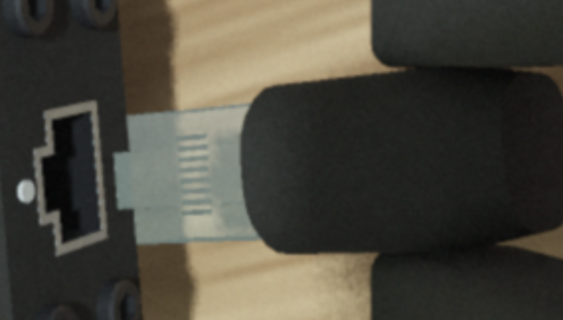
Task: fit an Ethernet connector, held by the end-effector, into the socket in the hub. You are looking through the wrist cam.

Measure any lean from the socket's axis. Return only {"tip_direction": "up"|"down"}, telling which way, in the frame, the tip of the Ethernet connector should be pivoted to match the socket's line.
{"tip_direction": "up"}
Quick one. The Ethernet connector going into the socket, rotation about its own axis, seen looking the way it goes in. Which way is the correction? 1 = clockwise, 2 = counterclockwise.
2
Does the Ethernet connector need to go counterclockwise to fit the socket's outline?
Yes
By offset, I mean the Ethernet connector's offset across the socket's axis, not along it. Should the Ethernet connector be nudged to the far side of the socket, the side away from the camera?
Yes
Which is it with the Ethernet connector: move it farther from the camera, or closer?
Move it farther from the camera, 1 mm.
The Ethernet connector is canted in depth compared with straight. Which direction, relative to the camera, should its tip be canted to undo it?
Toward the camera
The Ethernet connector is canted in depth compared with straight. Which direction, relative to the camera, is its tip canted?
Away from the camera
